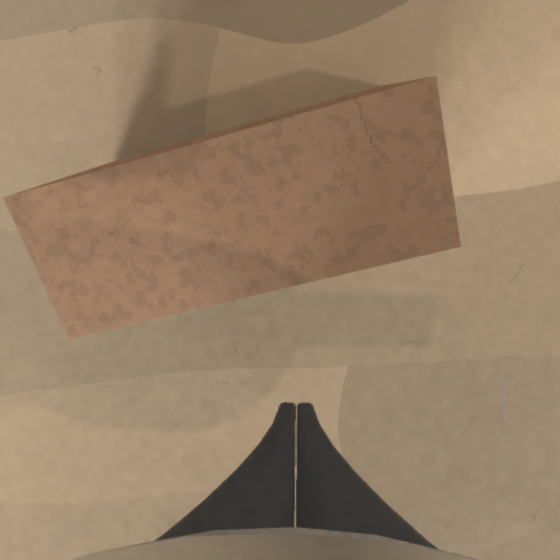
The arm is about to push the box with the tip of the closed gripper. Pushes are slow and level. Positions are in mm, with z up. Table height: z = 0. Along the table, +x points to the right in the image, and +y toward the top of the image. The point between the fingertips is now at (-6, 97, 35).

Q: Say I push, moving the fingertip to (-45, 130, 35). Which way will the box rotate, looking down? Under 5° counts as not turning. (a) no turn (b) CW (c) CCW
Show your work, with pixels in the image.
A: The push goes from (296, 415) to (78, 252).
In the image, it goes mostly left.
The center of mass is at (247, 194). Projected to the push's height, it's at (240, 207).
The push's line passes below the center of mass.
Pushing left, below the center of mass, turns it clockwise.
Answer: b

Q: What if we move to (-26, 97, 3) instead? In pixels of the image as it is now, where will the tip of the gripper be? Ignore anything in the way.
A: (220, 338)

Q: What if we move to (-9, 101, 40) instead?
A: (278, 415)

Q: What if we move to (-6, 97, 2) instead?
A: (297, 337)

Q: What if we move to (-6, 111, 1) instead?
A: (297, 288)

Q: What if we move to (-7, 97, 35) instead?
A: (289, 415)
